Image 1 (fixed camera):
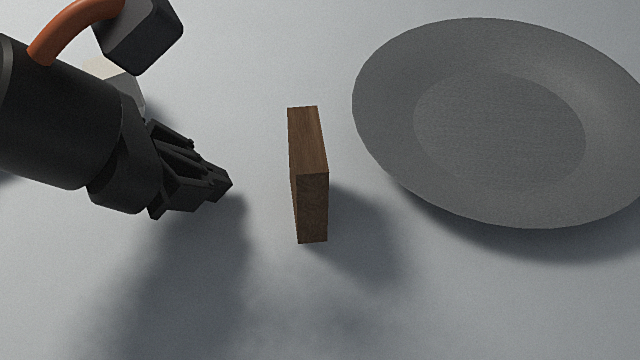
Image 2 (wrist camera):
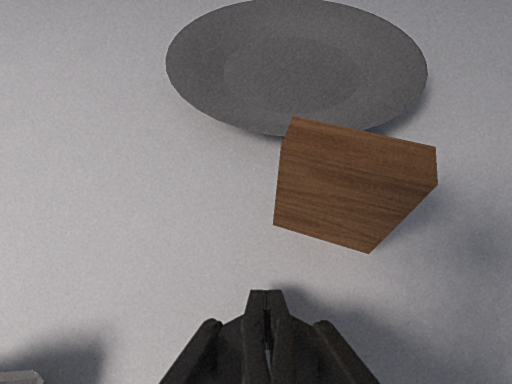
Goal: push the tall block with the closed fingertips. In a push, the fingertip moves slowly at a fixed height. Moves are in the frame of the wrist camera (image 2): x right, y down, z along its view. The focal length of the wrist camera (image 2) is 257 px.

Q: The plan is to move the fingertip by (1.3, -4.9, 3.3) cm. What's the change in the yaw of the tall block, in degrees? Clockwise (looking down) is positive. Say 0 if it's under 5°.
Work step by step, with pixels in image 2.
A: The push goes from (265, 308) to (283, 205).
In image 2, it goes mostly up.
The center of mass is at (336, 194). Projected to the push's height, it's at (325, 217).
The push's line passes left of the center of mass.
Pushing up, left of the center of mass, turns it clockwise.
Answer: 27

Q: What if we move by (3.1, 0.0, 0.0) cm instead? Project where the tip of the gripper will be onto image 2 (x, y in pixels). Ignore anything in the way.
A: (328, 308)
